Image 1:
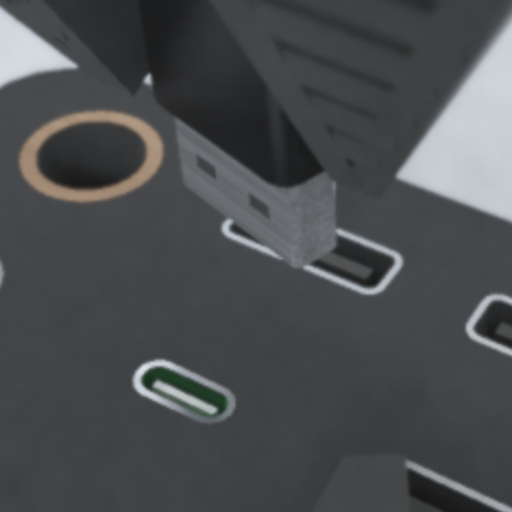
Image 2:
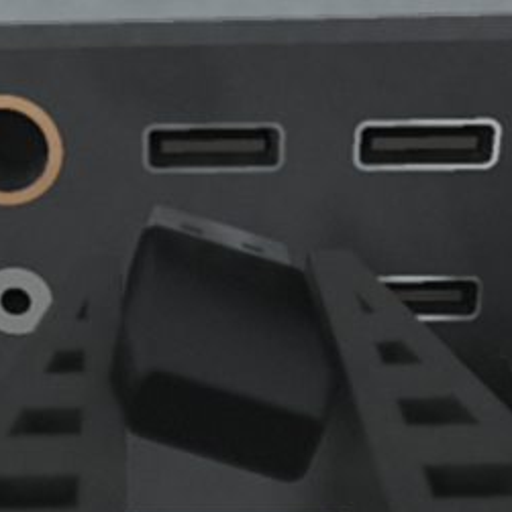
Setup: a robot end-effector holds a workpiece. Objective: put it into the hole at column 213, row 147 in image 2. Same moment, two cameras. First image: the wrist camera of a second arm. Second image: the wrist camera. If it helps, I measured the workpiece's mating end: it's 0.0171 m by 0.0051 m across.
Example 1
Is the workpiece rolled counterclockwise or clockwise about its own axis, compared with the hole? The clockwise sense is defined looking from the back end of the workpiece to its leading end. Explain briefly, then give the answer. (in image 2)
Across its leading end, its midline runs from x=149, y=220 to x=280, y=261
Matched to the hole, that would run from x=146, y=240 to x=284, y=241
So it's rolled about 18° clockwise
Answer: Clockwise
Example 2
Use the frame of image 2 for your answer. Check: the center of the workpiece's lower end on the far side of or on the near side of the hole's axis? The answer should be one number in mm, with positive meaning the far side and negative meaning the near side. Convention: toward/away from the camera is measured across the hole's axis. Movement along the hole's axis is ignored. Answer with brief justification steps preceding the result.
Image 2: leading end at x=214, y=241, hole at x=213, y=147
Image 1: leading end at x=258, y=213, hole at x=311, y=244
Let g be the gap along the axis, d the offset away from image 2's camera, and s the offset to the right in image 2
s ≈ -2.0 mm
In image 2 it looks 11.4 mm out along the axis: 0.31 g + 0.95 d + 0.03 s = 11.4
In image 1 it looks 2.8 mm out along the axis: 0.73 g - 0.64 d - 0.24 s = 2.8
Solving: g = 10.7 mm, d = 8.6 mm
Answer: 8.6
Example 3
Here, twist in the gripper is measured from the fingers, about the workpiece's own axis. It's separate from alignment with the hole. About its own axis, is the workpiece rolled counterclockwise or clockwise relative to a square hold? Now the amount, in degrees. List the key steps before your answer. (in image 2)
Across its leading end, its midline runs from x=149, y=220 to x=280, y=261
Square in the fingers, that would run from x=146, y=240 to x=284, y=241
So it's rolled about 18° clockwise
Answer: Clockwise, 18°
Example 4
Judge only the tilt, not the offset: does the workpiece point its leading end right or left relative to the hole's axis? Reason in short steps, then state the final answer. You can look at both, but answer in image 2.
Leading end at x=214, y=241
30 mm back along its center line: x=221, y=377
If it were straight, that would be at x=237, y=379
The difference has a component of 15.8 px left
At about 11.26 px/mm, that's 15.8 / 11.26 = 1.4 mm
Its back end leans asin(1.4 / 30) = 3° that way, so its leading end points right
Answer: Right
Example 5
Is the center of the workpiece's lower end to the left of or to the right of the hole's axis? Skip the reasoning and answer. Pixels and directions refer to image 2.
Left
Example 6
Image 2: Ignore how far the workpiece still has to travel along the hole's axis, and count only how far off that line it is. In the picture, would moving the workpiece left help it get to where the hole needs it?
No
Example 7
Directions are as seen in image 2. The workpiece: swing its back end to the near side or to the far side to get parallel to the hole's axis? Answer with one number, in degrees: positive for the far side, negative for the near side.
1
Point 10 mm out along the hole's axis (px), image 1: x=311, y=169
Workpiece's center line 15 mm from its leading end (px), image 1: x=246, y=77
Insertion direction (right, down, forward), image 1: [-0.03, 0.71, 0.71]
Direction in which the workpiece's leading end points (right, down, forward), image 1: [0.01, 0.72, 0.69]
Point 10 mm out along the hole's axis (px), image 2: x=218, y=172
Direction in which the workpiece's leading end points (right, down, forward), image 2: [0.08, -0.29, 0.95]
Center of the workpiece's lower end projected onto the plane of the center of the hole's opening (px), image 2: x=209, y=208
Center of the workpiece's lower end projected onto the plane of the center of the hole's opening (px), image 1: x=261, y=295
